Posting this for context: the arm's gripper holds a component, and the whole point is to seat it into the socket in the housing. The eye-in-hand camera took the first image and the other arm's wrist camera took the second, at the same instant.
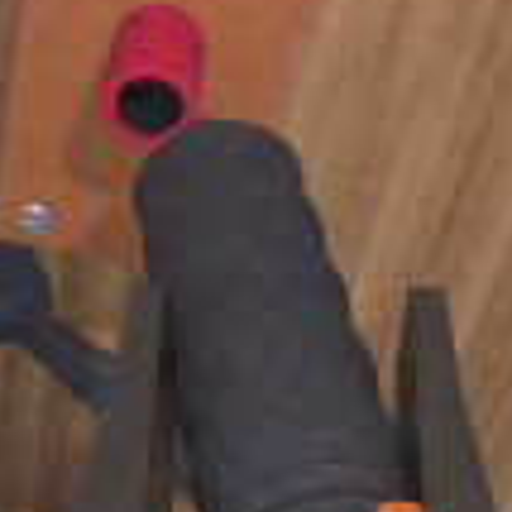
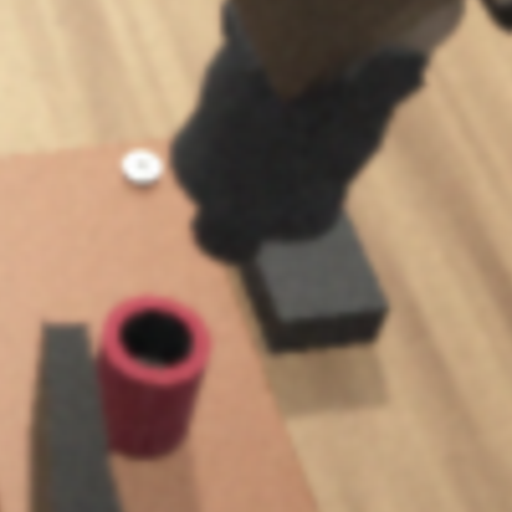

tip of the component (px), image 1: [203, 142]
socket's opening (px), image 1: [148, 106]
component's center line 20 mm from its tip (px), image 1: [241, 273]
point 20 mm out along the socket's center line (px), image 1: [128, 225]
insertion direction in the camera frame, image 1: [0.05, -0.60, 0.80]
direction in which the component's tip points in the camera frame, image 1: [-0.17, -0.60, 0.78]
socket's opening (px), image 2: [156, 338]
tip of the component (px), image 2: [221, 243]
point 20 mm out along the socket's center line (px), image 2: [189, 197]
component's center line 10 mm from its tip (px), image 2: [262, 164]
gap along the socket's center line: 9.1 mm
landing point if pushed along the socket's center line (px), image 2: [205, 303]
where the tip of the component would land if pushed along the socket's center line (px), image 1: [209, 92]

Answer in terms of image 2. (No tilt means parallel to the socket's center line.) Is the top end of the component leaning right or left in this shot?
Right.

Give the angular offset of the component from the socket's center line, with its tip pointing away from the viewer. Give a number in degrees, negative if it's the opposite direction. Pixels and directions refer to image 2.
-8

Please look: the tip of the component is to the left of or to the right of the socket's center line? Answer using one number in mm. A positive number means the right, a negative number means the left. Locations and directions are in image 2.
3.6

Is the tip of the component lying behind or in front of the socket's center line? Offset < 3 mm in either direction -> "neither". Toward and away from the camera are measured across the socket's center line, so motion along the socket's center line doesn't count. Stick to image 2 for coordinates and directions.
behind

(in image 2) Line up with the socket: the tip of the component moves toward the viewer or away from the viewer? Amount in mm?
5.5 mm toward

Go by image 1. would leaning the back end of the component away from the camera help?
yes

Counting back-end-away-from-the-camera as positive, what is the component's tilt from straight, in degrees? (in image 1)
-2 degrees

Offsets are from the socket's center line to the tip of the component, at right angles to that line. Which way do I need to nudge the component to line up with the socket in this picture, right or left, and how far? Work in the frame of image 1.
Left, 6.0 mm

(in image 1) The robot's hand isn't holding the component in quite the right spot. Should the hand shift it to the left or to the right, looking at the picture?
It should shift it to the left.

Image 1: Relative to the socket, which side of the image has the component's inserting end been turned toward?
Left
